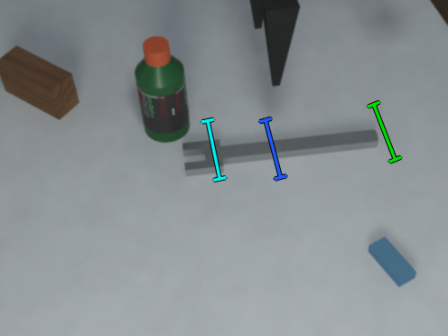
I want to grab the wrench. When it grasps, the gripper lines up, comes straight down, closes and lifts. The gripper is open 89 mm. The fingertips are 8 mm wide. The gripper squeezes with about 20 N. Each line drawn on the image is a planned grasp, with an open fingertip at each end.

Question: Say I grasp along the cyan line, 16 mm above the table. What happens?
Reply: The fingers miss it, and close on air.
